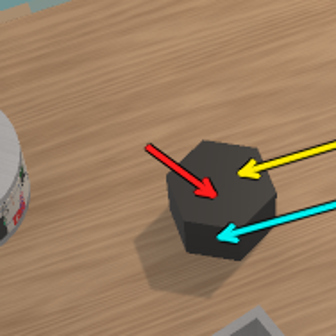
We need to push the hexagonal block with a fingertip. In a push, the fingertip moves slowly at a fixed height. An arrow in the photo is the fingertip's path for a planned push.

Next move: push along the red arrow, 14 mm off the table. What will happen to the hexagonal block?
It slides along with almost no turn.

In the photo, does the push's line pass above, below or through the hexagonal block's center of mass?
Through it

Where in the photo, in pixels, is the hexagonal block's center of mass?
(221, 200)

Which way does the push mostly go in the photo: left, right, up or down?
right

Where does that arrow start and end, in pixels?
From (148, 147) to (213, 194)
